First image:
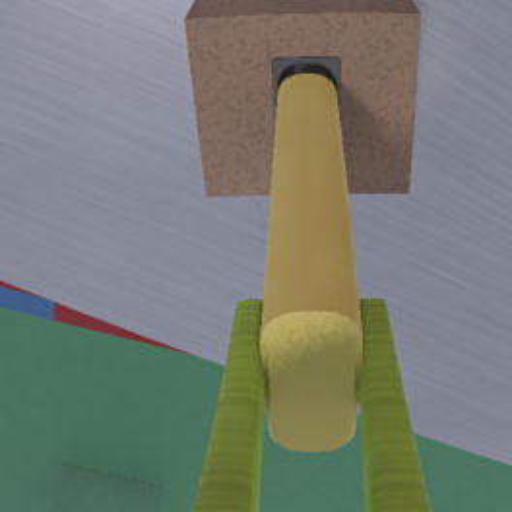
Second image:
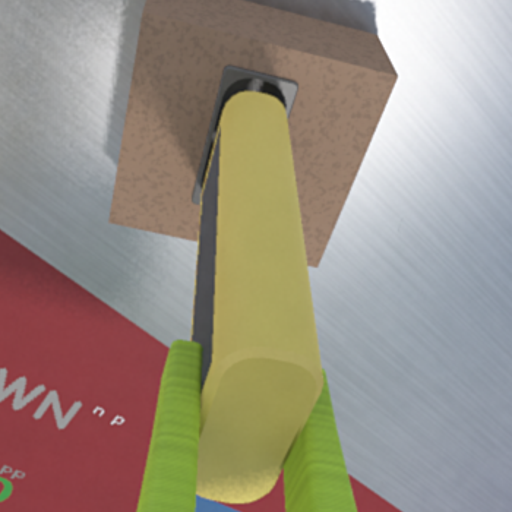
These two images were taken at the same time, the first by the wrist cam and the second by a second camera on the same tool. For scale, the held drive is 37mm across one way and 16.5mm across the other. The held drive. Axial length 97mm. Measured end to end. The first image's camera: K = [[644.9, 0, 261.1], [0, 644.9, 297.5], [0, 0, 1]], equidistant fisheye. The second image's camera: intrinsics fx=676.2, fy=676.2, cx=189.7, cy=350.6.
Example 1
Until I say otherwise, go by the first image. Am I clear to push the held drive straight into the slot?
Yes. It's lined up and straight, so guide it straight in.

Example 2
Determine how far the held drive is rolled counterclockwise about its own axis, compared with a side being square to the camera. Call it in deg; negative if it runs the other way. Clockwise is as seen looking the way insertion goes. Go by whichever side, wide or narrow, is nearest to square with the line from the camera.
0.0
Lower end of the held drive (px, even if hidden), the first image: (308, 131)
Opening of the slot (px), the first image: (307, 121)
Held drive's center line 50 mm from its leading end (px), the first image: (310, 231)
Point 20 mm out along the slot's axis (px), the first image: (308, 153)
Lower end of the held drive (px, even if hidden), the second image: (241, 159)
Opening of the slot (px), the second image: (241, 148)
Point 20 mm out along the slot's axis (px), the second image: (242, 183)
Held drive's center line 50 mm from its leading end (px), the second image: (243, 267)
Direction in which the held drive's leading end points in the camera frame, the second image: [0.05, -0.67, 0.74]
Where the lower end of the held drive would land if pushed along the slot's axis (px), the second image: (241, 148)
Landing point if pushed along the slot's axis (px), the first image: (307, 121)
